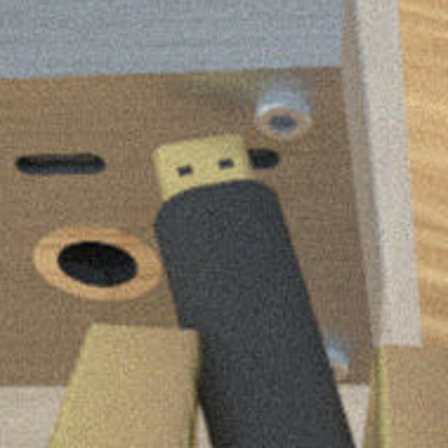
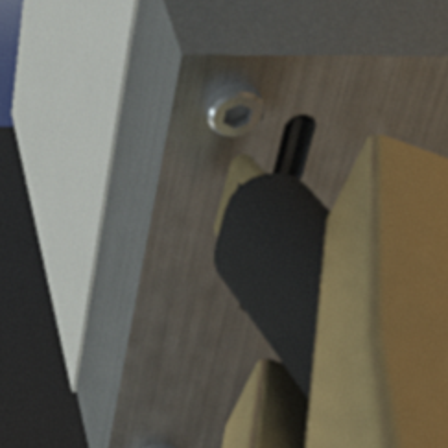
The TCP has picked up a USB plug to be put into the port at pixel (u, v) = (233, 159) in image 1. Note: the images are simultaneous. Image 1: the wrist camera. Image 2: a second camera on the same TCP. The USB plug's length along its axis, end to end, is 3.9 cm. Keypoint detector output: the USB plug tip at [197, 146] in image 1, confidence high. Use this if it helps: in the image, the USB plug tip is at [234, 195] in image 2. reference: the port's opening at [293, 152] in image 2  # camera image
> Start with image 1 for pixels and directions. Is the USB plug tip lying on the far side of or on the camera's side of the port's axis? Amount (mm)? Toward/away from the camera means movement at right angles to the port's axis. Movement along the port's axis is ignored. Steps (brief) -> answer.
Image 1: tip at [197, 146], port at [233, 159]
Image 2: tip at [234, 195], port at [293, 152]
Let g be the gap along the axis, d the offset away from image 1's camera, and s the offset to the right in image 1
s ≈ -3.4 mm
In image 1 it looks -0.8 mm out along the axis: 0.78 g + 0.63 d + 0.01 s = -0.8
In image 2 it looks -6.3 mm across the axis (right is positive): 0.77 d + 0.64 s = -6.3
Solving: g = 3.3 mm, d = -5.4 mm
So: Camera's side, 5.4 mm

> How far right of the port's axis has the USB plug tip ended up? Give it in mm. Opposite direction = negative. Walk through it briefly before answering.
Tip at [197, 146], port at [233, 159]
Gap along the axis ≈ 3.3 mm
Pushed straight in, it lands at [200, 118]
Its miss has a component of 37.2 px left
Scale that way ≈ 10.94 px/mm
Offset = 37.2 / 10.94 = 3.4 mm
So: -3.4

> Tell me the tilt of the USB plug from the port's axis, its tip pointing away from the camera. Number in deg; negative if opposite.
0

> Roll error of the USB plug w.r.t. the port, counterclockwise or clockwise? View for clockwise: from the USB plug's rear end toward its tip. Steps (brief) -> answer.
Across its tip, its midline runs from [151, 154] to [241, 139]
Matched to the port, that would run from [152, 159] to [241, 134]
So it's rolled about 10° clockwise
So: Clockwise

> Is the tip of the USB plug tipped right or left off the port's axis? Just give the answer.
Left

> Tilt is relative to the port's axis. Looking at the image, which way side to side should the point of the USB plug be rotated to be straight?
Right
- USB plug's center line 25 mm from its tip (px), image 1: [265, 386]
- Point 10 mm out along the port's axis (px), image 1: [224, 247]
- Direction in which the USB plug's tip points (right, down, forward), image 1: [-0.24, -0.85, 0.48]
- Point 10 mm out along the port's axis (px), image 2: [322, 227]
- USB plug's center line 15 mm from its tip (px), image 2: [295, 271]
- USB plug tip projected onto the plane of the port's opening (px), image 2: [225, 170]
